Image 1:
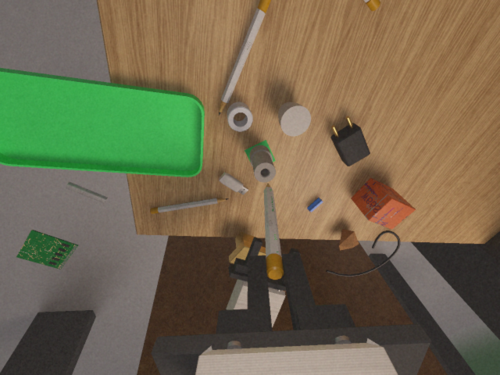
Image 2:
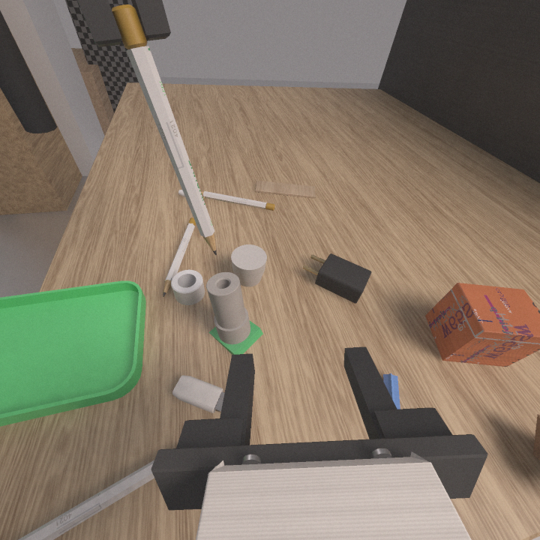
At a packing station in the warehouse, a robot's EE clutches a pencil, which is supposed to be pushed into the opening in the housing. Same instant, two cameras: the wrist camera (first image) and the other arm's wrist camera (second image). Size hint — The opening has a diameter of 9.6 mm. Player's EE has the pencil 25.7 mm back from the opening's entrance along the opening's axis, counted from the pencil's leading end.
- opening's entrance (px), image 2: (222,283)
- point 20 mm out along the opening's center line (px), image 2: (217,261)
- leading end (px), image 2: (216,254)
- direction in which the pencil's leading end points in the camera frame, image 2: [0.16, 0.74, 0.65]
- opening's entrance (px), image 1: (264,172)
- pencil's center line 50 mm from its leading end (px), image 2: (187,180)
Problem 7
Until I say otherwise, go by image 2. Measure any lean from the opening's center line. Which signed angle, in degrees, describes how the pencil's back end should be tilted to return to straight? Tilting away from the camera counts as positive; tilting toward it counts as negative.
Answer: -2°
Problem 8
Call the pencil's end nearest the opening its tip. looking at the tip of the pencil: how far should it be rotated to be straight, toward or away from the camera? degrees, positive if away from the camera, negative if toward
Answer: +2°
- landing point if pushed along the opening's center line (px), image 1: (264,172)
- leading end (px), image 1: (267,183)
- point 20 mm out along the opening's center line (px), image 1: (267,180)
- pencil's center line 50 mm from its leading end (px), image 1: (270,209)
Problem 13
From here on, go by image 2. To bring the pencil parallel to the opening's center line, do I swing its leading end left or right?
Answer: left
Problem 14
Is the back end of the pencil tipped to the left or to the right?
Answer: left
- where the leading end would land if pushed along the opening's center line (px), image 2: (222,283)
